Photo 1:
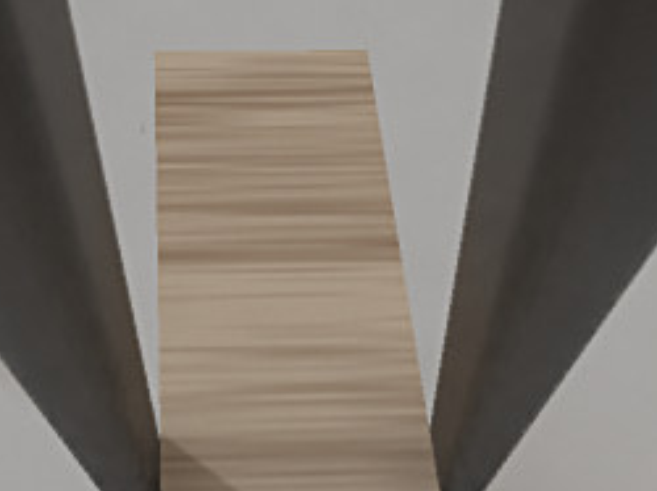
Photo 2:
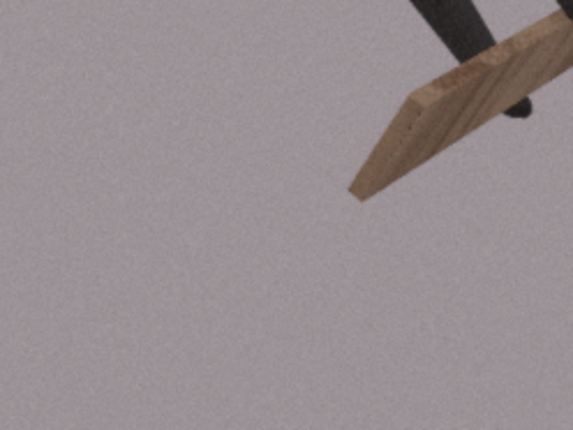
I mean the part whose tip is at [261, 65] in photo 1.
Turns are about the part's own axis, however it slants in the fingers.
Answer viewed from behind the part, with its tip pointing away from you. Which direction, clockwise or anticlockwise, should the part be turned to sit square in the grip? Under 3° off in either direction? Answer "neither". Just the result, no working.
neither
